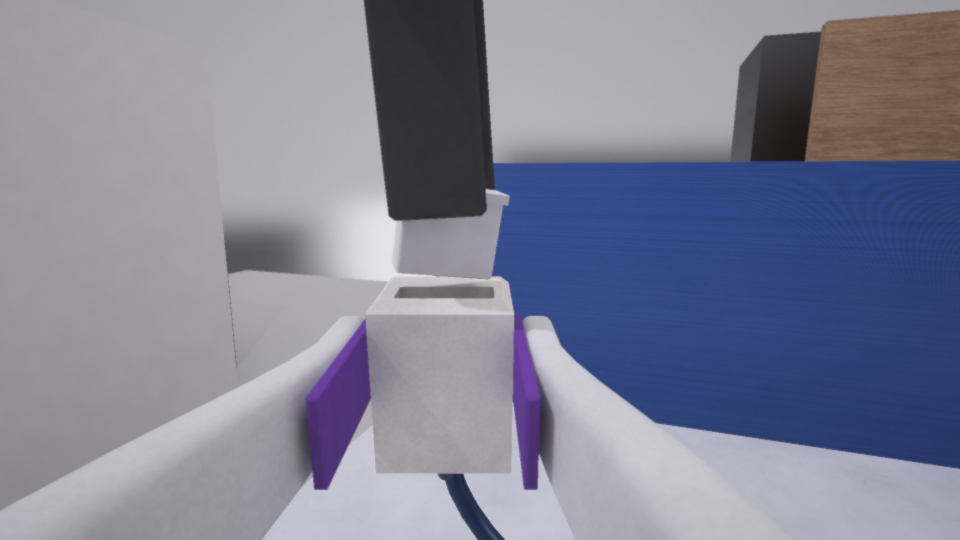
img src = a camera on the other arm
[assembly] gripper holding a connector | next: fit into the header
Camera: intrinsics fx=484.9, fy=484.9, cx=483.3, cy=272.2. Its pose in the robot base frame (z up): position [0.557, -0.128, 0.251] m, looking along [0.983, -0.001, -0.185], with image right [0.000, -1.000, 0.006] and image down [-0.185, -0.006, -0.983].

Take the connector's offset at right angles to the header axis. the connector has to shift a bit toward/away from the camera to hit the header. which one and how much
toward, 2 mm
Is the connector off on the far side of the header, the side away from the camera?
Yes
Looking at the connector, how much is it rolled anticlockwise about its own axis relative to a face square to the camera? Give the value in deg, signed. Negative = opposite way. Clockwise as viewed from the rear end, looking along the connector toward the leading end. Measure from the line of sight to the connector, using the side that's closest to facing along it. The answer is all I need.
14
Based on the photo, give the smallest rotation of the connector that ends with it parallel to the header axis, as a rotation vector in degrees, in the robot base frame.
[-9, 0, -1]
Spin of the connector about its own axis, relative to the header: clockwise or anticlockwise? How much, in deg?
Anticlockwise, 17 deg
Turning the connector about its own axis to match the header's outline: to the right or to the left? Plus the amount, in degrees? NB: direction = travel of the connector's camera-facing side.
Left, 17 deg
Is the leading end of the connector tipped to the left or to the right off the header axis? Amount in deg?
Left, 9 deg
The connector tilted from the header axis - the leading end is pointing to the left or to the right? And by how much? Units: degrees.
Left, 9 deg
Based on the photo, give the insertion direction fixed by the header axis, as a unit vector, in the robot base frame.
[0.07, -0.01, -1.00]
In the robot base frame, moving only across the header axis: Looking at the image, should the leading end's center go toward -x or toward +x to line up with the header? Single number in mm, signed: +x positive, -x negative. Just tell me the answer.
-2
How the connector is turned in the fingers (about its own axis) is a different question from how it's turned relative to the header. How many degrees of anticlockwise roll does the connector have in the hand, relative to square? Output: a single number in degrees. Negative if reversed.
23
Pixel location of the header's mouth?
x=445, y=292
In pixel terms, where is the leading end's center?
x=441, y=271
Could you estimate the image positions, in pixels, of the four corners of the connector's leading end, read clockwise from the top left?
x=391, y=262, x=480, y=269, x=491, y=280, x=395, y=273
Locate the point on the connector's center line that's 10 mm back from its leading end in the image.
x=447, y=226
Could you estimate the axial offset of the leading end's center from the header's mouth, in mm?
4 mm
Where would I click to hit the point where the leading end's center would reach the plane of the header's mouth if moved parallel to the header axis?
x=441, y=290
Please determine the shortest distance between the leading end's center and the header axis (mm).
2 mm
